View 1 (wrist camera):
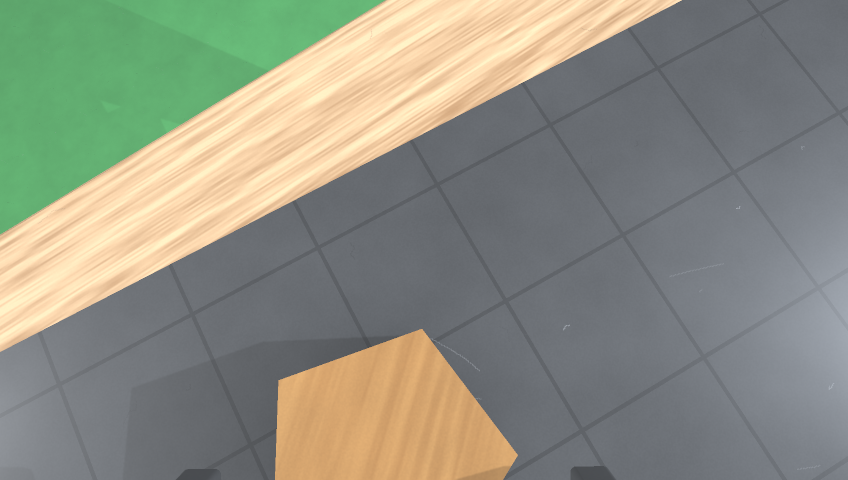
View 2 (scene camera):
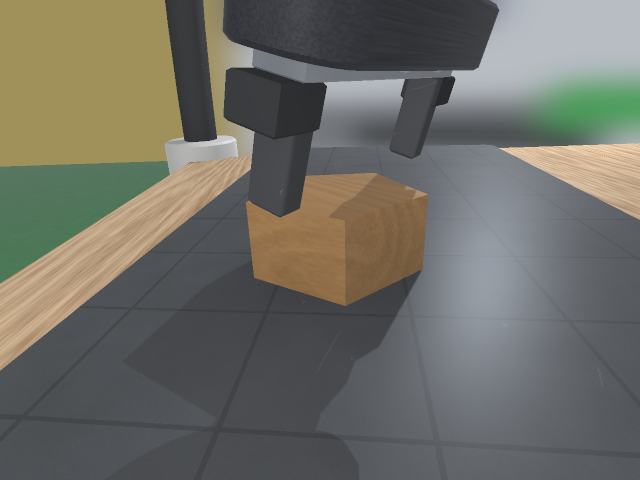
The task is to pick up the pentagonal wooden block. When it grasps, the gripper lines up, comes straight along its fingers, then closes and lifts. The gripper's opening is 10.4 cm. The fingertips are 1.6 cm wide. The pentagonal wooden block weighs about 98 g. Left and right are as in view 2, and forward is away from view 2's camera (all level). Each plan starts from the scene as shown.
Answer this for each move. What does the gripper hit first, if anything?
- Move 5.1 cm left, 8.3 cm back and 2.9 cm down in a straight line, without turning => The pentagonal wooden block
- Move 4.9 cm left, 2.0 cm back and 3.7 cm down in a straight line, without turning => The pentagonal wooden block
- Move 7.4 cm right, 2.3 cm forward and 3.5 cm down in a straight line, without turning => The pentagonal wooden block
